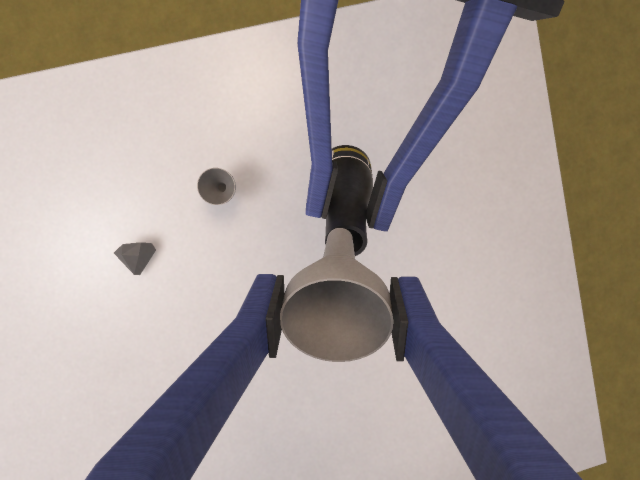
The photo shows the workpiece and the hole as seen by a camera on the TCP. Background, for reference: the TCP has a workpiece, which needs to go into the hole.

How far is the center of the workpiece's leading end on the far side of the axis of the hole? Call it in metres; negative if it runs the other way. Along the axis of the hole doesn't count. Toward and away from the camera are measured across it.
-0.0049
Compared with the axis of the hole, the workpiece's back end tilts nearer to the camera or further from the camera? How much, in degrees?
nearer, 7 deg
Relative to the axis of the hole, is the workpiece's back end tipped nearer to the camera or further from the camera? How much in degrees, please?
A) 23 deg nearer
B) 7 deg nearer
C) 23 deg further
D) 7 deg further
B
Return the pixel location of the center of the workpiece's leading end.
(340, 238)
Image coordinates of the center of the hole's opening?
(346, 242)
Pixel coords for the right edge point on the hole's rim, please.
(362, 242)
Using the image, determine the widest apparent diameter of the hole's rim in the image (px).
33 px
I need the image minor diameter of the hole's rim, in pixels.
26 px
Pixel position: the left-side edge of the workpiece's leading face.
(327, 238)
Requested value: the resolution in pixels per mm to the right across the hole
2.1
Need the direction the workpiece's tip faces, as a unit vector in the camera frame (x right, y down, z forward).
[0.07, -0.53, 0.84]
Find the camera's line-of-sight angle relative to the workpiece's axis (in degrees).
32 deg
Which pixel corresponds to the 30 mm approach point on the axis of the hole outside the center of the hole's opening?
(346, 286)
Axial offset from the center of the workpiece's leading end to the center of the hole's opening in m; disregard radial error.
0.0035 m
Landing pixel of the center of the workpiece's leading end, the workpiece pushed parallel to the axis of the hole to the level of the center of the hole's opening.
(340, 234)
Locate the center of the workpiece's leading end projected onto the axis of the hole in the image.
(346, 246)
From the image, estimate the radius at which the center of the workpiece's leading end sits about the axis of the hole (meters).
0.0057 m
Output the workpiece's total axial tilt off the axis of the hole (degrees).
7 deg
